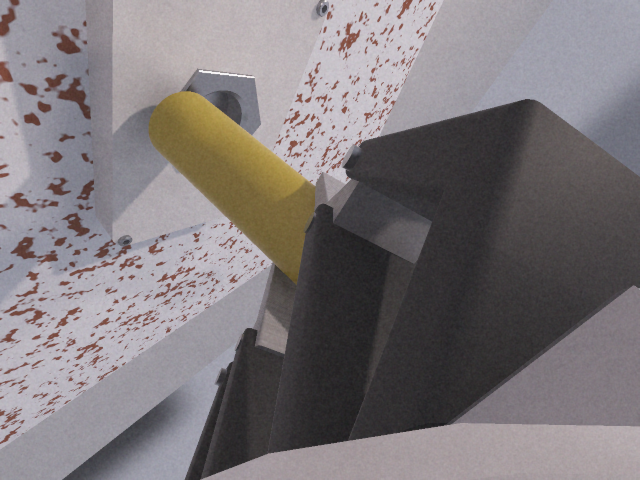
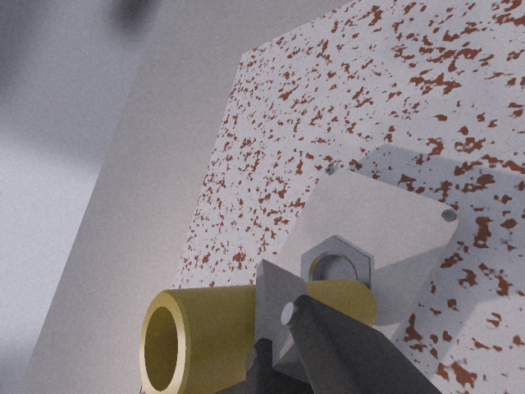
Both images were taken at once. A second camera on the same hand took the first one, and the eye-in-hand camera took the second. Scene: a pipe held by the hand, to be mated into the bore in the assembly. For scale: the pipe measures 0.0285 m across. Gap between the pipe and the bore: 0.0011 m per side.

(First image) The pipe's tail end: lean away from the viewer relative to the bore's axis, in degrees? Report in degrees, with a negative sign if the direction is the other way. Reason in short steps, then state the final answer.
Tip at [184, 126]
50 mm back along its center line: [265, 198]
If it were straight, that would be at [261, 209]
The difference has a component of 3.8 px toward the viewer
At about 1.31 px/mm, that's 3.8 / 1.31 = 2.9 mm
Its tail end leans asin(2.9 / 50) = 3° that way, so its tip points away from the viewer
Final answer: -3
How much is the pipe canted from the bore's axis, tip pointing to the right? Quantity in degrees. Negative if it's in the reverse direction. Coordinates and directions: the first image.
-5
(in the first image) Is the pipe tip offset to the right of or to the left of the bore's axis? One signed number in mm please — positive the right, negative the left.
-10.5
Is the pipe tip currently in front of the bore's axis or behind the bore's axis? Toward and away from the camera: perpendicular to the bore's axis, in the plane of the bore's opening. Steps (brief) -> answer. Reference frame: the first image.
The first image: tip at [184, 126], bore at [216, 126]
The second image: tip at [351, 304], bore at [331, 278]
Let g be the gap along the axis, d the offset away from the first image's camera, and s the offset to the right in the first image
s ≈ -10.5 mm
In the first image it looks -8.2 mm out along the axis: 0.74 g + 0.67 d + 0.03 s = -8.2
In the second image it looks 13.4 mm across the axis (down is positive): -0.94 d + 0.33 s = 13.4
Solving: g = 5.6 mm, d = -17.9 mm
Final answer: in front
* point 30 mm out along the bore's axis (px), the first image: [256, 166]
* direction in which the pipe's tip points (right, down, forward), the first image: [-0.72, -0.62, 0.31]
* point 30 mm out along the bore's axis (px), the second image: [307, 275]
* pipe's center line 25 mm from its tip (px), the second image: [329, 309]
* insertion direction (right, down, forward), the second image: [0.65, 0.28, 0.70]
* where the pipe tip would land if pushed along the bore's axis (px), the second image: [355, 304]
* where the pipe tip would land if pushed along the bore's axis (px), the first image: [176, 118]
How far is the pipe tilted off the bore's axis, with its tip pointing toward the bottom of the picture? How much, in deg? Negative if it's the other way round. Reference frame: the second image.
-4
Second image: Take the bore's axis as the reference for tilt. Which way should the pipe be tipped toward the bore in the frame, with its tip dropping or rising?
dropping
